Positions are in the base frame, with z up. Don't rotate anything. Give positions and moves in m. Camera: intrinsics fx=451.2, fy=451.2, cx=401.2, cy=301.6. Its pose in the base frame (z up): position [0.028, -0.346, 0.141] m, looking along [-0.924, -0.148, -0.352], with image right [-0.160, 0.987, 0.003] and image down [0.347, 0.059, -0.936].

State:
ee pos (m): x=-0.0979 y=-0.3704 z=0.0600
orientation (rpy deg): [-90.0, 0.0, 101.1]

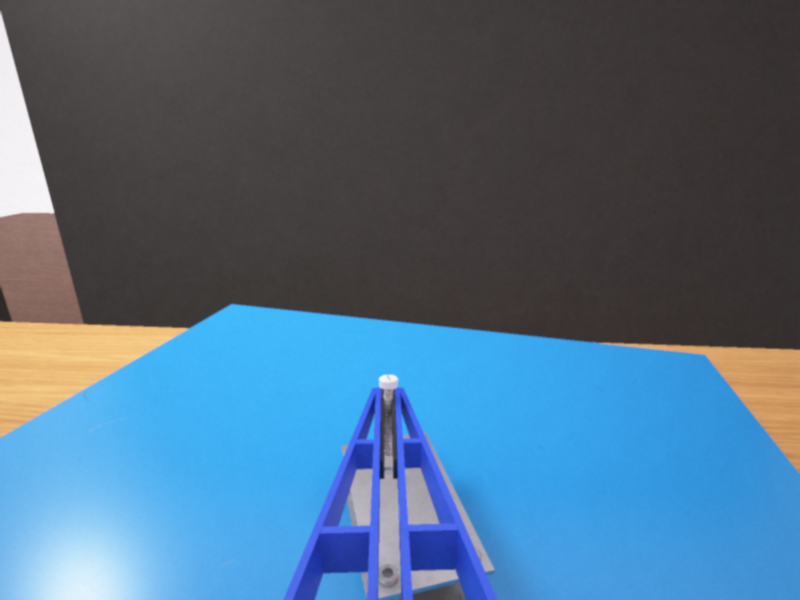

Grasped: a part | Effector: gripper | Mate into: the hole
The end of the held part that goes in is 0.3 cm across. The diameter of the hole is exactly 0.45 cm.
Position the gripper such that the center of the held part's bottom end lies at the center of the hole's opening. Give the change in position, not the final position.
x=-0.0207 y=-0.0038 z=-0.0248
